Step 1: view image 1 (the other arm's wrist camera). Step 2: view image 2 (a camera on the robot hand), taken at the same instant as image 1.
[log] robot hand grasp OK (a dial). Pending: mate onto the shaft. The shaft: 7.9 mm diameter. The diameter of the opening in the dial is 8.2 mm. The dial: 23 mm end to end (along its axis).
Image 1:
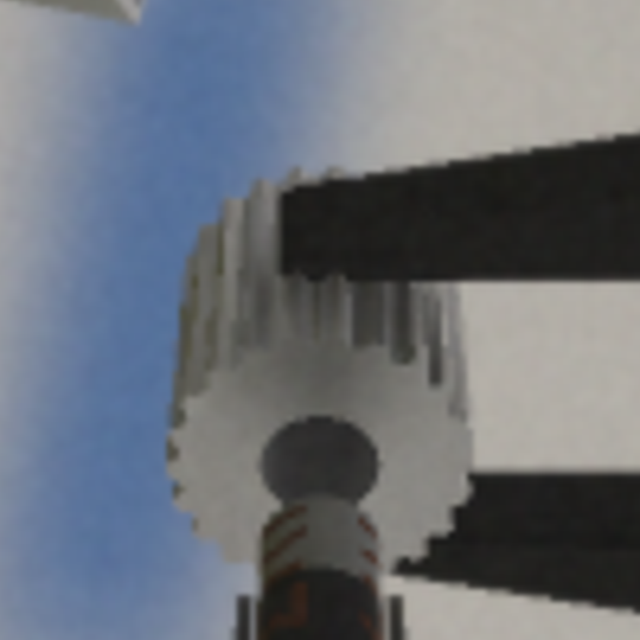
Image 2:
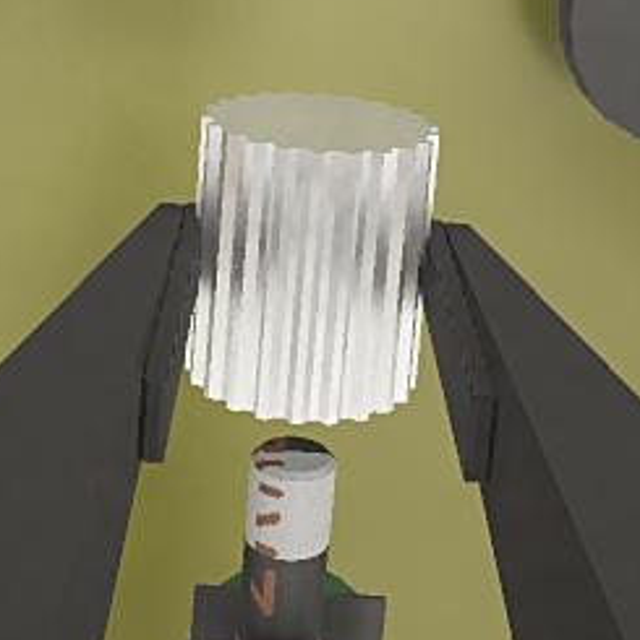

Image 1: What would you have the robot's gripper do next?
It's lined up and straight, so slide it straight on.
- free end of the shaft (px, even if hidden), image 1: (320, 539)
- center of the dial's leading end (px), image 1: (319, 466)
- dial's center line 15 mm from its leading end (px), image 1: (320, 348)
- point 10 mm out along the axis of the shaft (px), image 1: (320, 453)
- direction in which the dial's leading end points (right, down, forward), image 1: [0.00, 0.59, -0.81]
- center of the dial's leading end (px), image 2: (300, 369)
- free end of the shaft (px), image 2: (294, 453)
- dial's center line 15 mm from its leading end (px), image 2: (313, 212)
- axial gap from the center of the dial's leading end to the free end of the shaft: 8.2 mm
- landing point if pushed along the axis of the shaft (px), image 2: (293, 453)
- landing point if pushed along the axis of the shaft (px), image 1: (319, 538)
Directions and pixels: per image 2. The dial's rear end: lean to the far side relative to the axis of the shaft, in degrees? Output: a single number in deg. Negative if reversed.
0
